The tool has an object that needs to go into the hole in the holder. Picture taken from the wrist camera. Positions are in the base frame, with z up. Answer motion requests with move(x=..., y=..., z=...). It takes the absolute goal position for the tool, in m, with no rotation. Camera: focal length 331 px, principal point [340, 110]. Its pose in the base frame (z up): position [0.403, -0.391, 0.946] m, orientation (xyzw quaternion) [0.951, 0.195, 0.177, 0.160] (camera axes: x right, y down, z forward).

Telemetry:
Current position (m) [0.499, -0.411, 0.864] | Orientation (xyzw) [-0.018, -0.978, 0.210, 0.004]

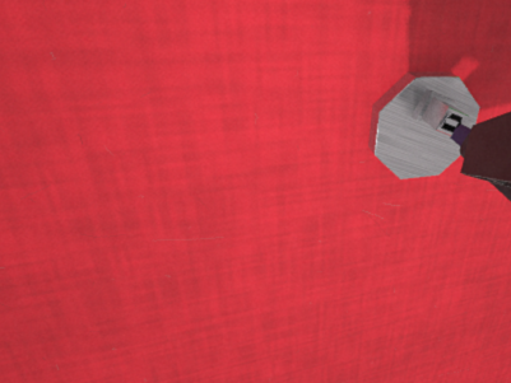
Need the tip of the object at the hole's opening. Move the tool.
move(x=0.499, y=-0.409, z=0.857)
